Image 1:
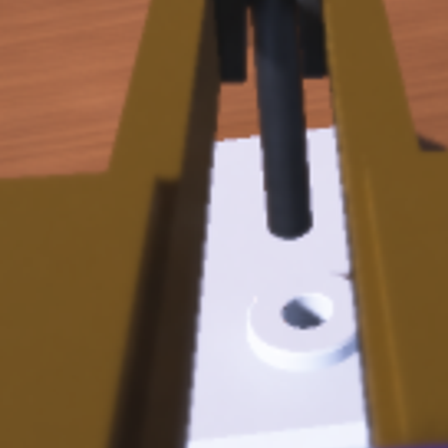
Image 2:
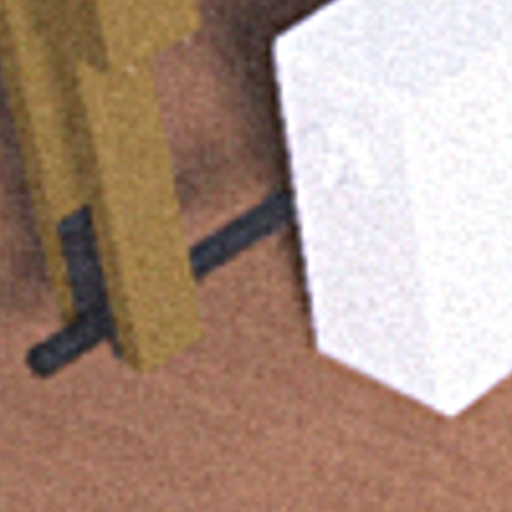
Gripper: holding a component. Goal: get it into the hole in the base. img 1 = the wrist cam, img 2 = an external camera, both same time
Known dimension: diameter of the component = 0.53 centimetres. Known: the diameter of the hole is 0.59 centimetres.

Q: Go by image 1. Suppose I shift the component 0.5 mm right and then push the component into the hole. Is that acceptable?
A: Not yet. Swing the component's tail end 4 degrees left, pivoting on its leading end. Then make that move, and guide it straight in.
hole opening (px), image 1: x=307, y=310
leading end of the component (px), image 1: x=290, y=230
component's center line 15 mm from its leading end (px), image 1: x=281, y=114
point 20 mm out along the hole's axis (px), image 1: x=284, y=163
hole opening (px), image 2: x=333, y=168
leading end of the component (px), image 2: x=289, y=203
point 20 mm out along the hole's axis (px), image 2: x=247, y=227
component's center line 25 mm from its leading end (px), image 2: x=172, y=278
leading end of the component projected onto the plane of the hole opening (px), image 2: x=336, y=171
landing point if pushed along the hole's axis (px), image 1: x=302, y=309
